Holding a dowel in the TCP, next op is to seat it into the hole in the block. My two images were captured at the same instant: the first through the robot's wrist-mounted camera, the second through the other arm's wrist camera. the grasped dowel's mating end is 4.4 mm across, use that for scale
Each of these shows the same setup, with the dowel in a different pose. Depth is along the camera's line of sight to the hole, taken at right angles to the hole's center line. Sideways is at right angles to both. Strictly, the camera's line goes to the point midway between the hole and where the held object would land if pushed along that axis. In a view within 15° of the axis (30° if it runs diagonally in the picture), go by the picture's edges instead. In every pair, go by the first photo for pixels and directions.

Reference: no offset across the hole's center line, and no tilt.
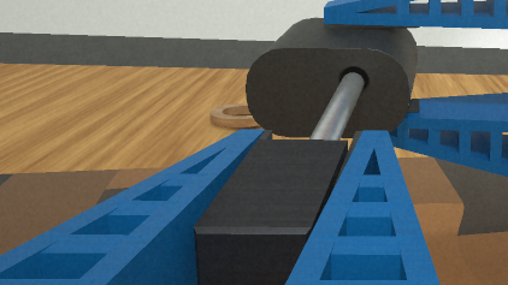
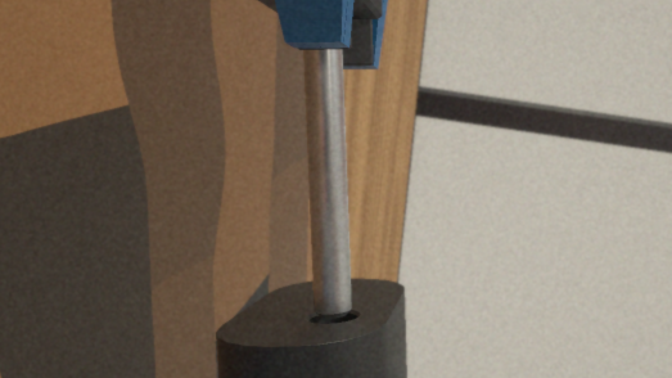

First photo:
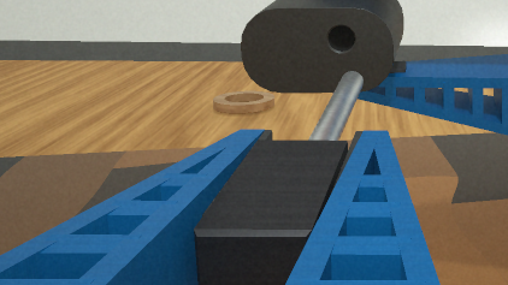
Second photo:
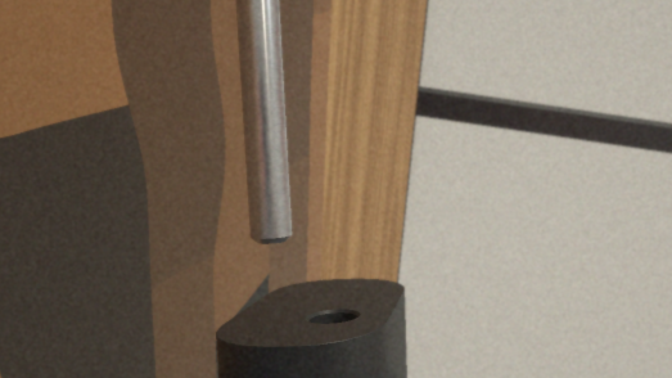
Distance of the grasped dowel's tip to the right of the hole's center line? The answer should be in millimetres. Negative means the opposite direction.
6.4

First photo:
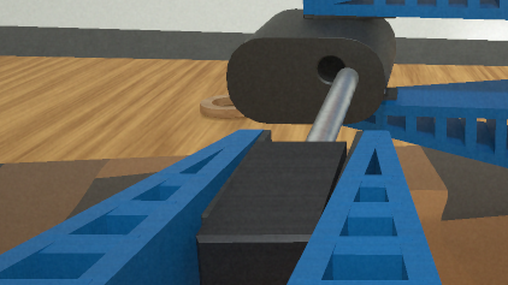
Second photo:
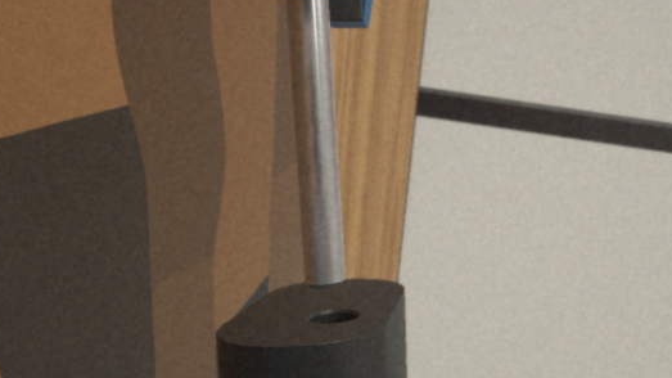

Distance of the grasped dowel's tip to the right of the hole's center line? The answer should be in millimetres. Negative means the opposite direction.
3.7

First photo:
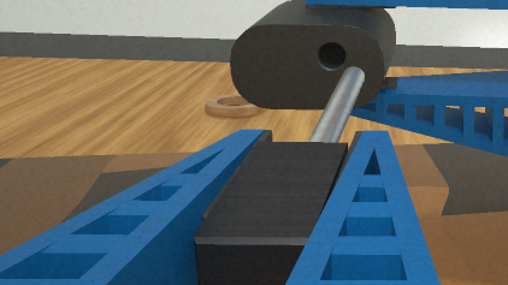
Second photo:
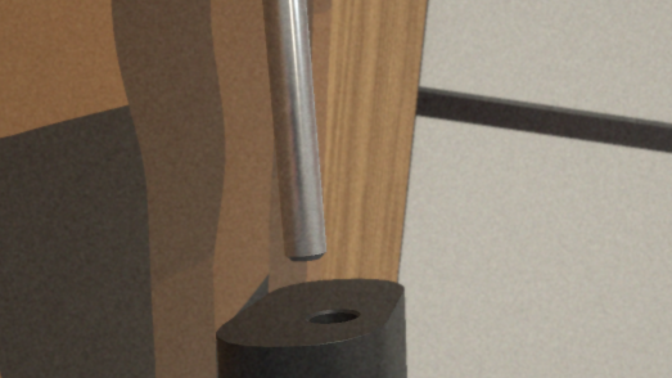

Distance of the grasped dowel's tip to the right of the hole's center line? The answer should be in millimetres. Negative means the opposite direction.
6.0

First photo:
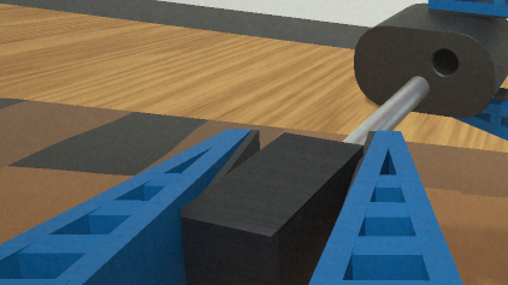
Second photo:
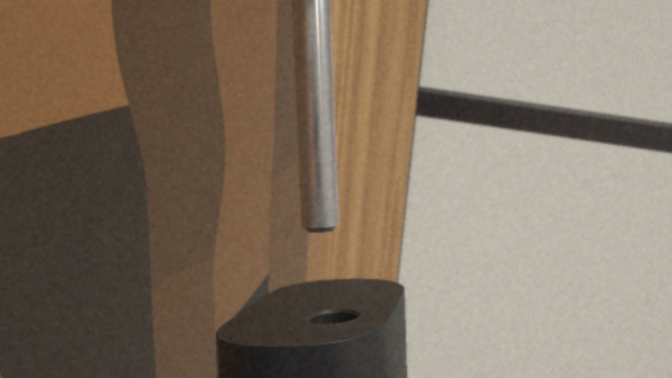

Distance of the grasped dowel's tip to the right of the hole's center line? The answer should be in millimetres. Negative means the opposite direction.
-1.7

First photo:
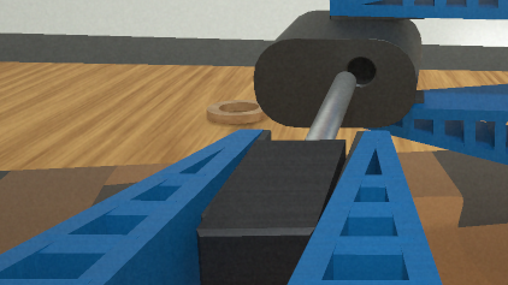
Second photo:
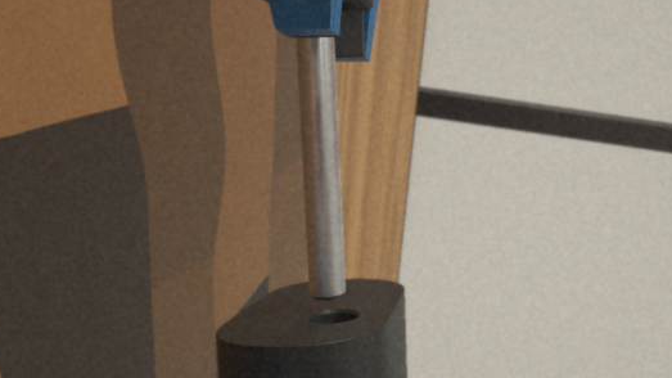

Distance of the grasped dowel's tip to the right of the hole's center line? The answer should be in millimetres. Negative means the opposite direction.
-2.0
